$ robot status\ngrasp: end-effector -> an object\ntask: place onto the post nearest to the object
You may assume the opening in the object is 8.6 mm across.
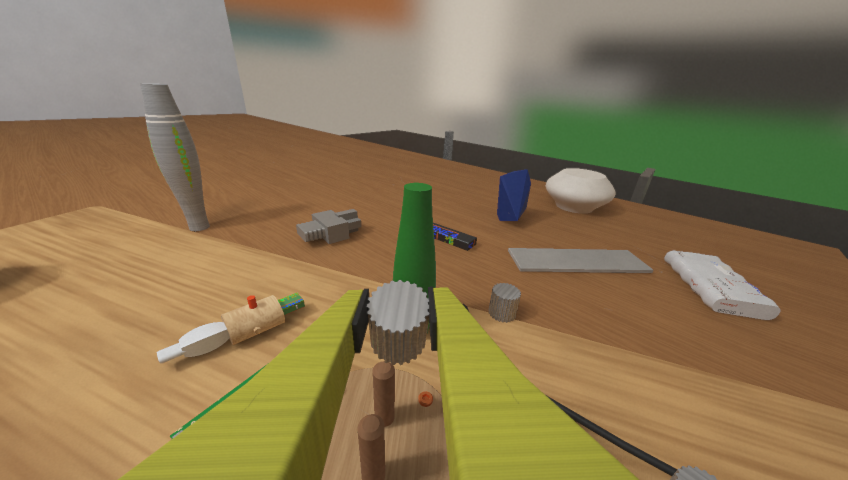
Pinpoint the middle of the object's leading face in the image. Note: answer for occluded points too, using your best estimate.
(398, 338)

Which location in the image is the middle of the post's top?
(383, 367)

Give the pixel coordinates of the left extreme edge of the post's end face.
(376, 367)

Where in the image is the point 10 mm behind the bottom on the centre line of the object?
(398, 321)

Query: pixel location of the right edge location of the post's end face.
(390, 367)

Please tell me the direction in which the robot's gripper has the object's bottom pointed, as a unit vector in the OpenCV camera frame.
[-0.06, 0.74, 0.67]

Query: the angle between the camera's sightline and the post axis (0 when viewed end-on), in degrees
40

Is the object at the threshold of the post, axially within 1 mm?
no

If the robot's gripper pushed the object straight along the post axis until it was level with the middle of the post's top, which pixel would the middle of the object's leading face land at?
(398, 373)

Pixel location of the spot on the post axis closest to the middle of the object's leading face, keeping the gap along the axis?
(383, 332)

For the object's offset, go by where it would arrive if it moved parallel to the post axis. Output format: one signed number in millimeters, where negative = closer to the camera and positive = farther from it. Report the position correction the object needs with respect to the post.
3

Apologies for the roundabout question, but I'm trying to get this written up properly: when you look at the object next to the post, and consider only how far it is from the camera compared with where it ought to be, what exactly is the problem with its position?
It's too close to the camera

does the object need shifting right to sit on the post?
no

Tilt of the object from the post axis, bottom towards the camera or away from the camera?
away

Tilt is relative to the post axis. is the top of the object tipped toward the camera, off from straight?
yes

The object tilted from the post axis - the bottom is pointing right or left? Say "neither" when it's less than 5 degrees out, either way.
neither
